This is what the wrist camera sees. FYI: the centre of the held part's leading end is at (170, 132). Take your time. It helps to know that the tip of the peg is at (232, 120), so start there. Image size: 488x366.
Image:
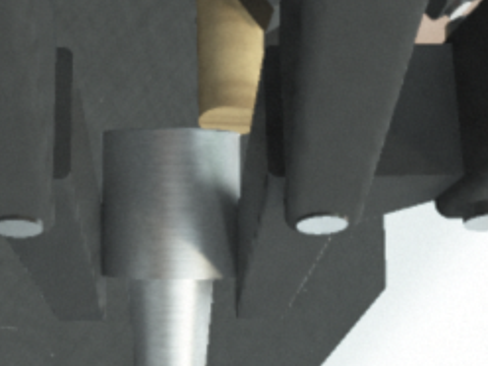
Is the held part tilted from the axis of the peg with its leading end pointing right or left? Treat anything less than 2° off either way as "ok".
ok
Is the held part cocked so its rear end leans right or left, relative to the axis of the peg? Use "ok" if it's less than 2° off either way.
ok
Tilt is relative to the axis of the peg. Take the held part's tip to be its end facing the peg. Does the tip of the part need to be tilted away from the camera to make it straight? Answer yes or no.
yes
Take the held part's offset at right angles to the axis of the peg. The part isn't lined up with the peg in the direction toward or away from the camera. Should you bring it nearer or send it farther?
Farther
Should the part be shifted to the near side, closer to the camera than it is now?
No
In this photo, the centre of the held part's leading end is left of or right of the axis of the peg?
left
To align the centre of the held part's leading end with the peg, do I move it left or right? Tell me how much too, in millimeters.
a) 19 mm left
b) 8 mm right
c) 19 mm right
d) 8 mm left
b
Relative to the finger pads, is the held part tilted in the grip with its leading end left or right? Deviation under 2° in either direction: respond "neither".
neither
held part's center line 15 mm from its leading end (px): (169, 251)
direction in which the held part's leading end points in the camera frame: [0.00, -1.00, -0.07]
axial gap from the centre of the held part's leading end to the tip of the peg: 5 mm
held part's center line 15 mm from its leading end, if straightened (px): (171, 245)
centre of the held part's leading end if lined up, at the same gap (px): (233, 157)
